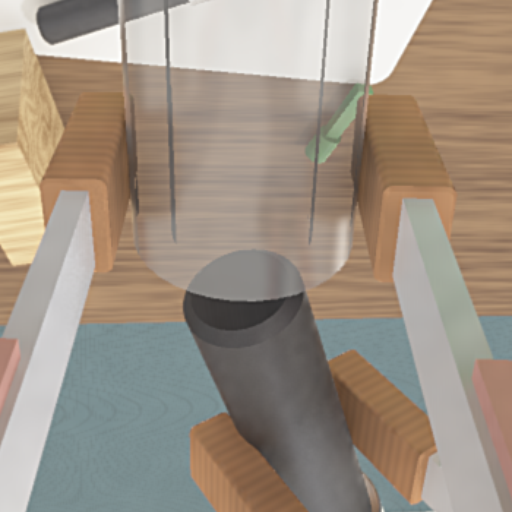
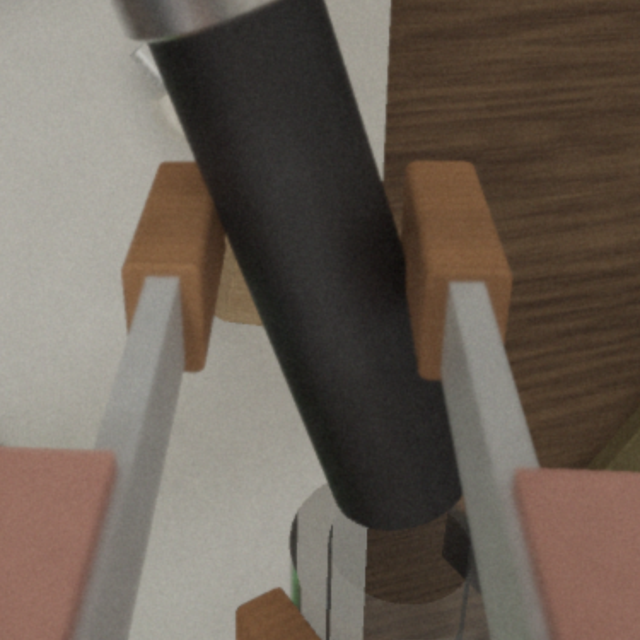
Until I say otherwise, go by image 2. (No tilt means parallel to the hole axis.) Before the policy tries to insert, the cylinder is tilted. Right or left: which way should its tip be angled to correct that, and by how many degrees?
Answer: Left, 18 degrees

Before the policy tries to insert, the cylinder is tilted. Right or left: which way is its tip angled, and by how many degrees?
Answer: Right, 18 degrees

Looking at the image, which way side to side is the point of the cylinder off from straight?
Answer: Right
